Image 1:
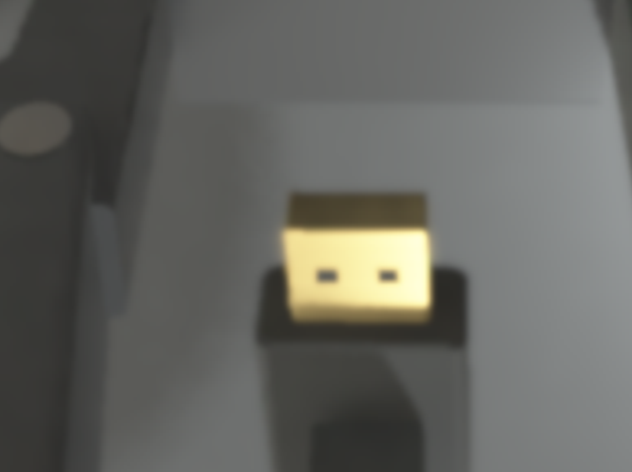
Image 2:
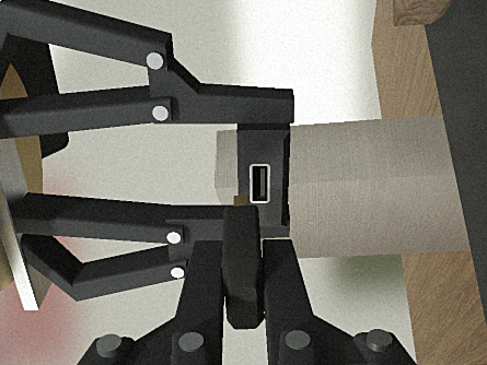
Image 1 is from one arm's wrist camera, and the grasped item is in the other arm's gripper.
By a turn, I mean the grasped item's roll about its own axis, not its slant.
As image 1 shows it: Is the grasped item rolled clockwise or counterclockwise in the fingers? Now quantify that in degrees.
2 deg clockwise

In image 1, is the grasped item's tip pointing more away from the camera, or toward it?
Toward
